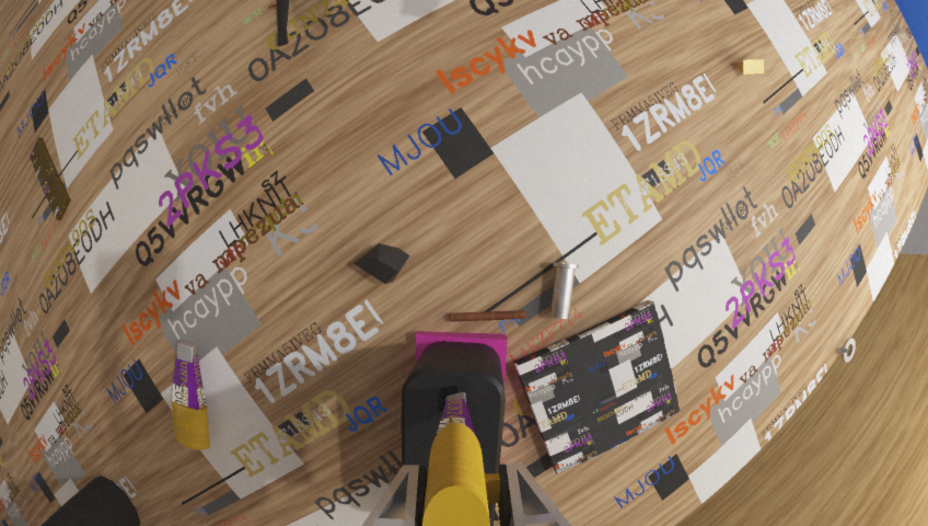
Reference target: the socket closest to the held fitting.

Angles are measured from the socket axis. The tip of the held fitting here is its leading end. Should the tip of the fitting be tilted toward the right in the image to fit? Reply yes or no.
yes
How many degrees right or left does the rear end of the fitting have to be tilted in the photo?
5° left.
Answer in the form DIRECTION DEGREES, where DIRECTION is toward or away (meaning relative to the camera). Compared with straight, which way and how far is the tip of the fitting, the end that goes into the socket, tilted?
toward 2
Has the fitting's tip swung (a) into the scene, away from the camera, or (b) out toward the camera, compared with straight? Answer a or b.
b
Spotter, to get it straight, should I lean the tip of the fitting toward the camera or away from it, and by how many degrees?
Away from the camera, 2°
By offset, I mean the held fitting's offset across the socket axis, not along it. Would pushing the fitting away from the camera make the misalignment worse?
No
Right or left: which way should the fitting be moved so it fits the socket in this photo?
left
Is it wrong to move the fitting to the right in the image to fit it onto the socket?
Yes
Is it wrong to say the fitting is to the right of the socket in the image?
No
